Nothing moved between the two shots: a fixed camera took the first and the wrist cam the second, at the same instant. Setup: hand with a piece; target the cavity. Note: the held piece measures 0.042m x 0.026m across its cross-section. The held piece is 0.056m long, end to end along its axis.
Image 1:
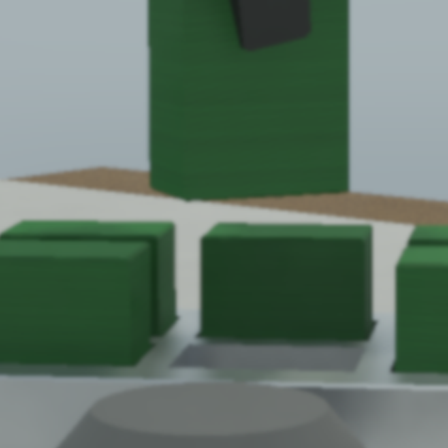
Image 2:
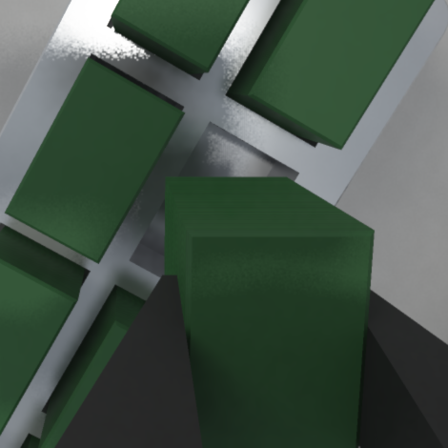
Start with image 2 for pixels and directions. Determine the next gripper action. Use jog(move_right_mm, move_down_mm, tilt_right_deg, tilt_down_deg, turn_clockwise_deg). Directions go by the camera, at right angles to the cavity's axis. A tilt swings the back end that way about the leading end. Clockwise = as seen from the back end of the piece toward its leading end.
jog(2.7, -4.0, 0, 0, 29)
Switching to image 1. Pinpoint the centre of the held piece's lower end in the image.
[248, 191]
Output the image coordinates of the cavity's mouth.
[269, 357]
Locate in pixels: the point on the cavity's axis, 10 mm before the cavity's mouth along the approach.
[268, 316]
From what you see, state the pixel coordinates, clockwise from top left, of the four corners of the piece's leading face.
[153, 190], [306, 181], [346, 193], [186, 202]
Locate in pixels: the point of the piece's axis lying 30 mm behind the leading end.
[248, 67]
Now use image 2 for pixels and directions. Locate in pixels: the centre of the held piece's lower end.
[222, 270]
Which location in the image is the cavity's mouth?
[213, 217]
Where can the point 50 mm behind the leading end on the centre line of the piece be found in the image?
[267, 358]
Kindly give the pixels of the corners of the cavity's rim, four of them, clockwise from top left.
[209, 121], [299, 172], [216, 308], [128, 260]
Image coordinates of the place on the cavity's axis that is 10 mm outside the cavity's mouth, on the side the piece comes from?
[217, 224]
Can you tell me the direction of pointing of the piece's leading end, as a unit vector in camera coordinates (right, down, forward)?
[0.00, -0.20, 0.98]
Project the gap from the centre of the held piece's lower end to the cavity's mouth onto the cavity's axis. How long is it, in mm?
40 mm
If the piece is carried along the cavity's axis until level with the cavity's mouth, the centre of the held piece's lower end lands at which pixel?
[203, 231]
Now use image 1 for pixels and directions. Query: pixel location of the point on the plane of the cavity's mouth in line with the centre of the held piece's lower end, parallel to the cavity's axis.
[249, 356]
